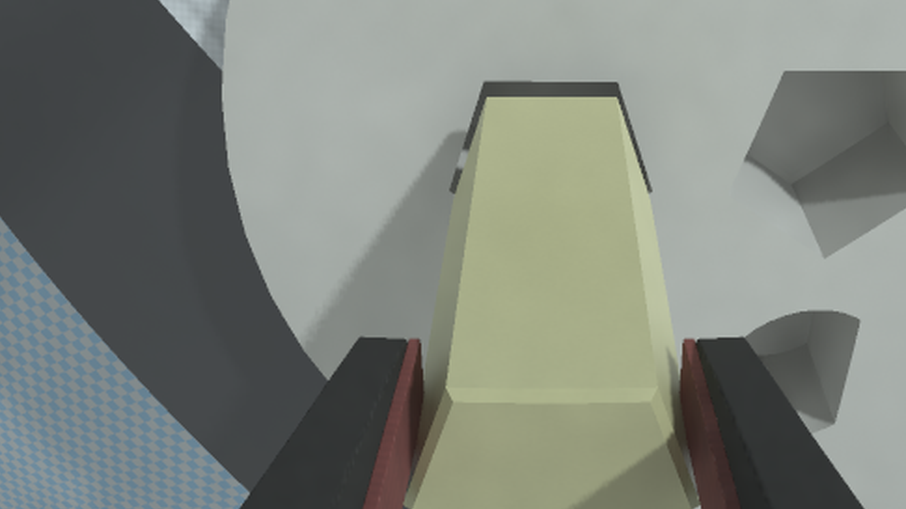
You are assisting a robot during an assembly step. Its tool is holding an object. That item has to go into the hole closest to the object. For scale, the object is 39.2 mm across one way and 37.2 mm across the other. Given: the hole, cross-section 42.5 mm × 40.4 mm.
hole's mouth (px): [550, 162]
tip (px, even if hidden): [551, 170]
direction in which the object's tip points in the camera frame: [0.00, -0.40, 0.92]
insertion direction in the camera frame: [0.01, -0.37, 0.93]
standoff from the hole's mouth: 7.6 mm
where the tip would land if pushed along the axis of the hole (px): [552, 152]
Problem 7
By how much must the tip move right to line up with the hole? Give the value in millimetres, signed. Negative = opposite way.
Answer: -0.2
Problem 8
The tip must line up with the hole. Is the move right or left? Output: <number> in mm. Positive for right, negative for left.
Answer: -0.2
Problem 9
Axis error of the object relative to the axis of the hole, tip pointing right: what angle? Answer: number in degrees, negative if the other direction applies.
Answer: 0
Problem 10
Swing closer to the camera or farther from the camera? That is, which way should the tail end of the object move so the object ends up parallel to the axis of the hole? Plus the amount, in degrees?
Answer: closer, 2°
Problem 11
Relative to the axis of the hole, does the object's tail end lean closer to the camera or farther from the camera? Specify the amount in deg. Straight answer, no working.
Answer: farther, 2°
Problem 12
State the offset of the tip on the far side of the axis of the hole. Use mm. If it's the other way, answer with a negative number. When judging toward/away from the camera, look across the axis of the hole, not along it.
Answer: -2.5
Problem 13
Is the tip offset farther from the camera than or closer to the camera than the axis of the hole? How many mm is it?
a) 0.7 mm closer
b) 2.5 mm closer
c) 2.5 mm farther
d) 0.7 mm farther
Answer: b
